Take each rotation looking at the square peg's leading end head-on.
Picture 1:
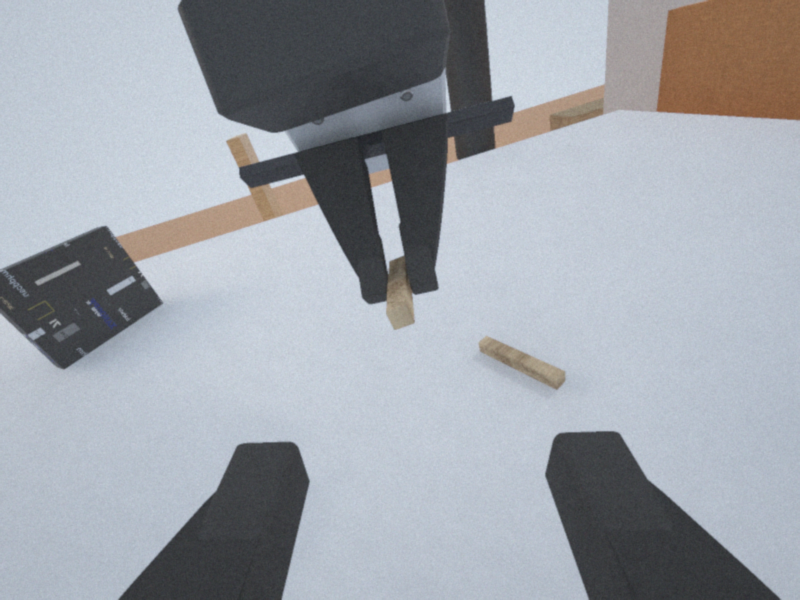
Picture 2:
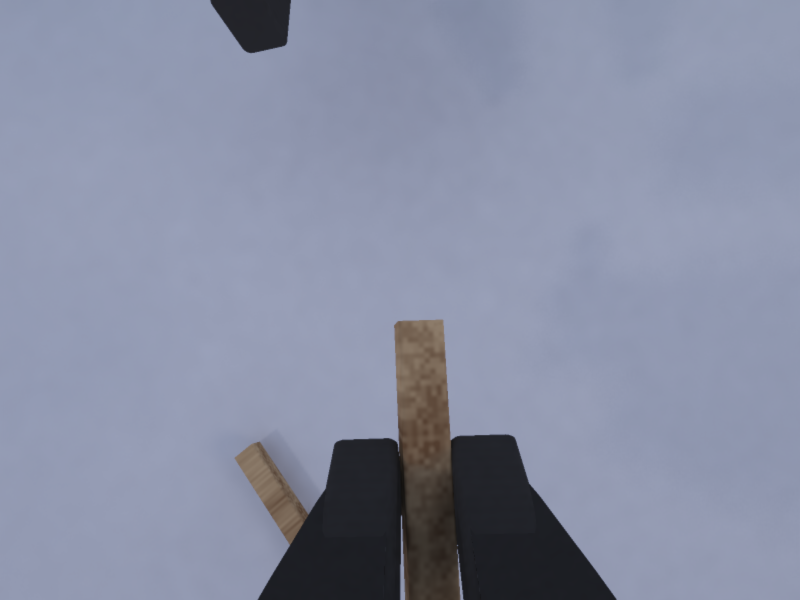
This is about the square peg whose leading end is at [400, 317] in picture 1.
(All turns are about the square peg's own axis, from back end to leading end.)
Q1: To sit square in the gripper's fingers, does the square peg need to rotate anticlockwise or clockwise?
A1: Clockwise
